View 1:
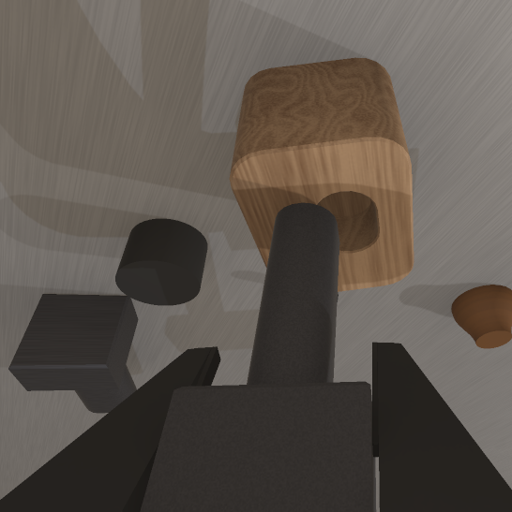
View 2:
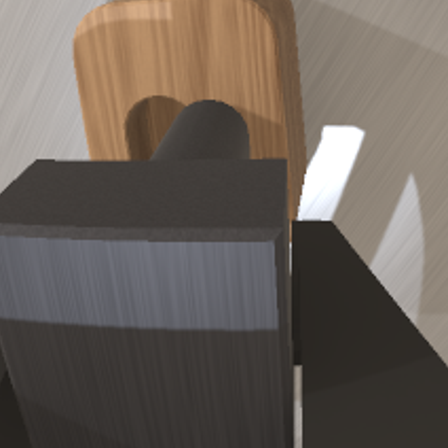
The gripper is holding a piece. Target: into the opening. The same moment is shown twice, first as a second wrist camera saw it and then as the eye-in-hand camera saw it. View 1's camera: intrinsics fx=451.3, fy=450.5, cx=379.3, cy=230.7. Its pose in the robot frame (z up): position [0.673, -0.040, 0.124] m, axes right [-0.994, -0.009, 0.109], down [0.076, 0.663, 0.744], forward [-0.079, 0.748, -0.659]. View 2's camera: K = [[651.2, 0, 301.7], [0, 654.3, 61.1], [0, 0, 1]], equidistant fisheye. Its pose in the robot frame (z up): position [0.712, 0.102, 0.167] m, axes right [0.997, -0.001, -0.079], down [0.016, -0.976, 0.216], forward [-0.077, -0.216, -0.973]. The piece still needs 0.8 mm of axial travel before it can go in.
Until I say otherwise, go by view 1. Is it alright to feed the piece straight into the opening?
No. Swing the piece's tail end 4.9° right, pivoting on its tip. Twist it 3.2° counterclockwise, as seen from its tail end. Move the piece 10.7 mm right and 0.9 mm towards the camera. Then slide it straight in.
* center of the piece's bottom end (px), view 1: (308, 230)
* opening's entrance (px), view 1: (347, 224)
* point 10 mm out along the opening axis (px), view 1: (349, 252)
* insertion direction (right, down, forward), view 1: [-0.11, -0.74, 0.66]
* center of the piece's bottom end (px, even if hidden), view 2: (212, 153)
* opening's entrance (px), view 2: (164, 152)
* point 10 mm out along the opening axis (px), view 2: (151, 169)
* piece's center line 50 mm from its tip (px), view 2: (169, 271)
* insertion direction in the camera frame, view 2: [0.08, -0.22, 0.97]
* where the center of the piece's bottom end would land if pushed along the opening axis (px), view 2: (212, 152)
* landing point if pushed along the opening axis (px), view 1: (308, 228)
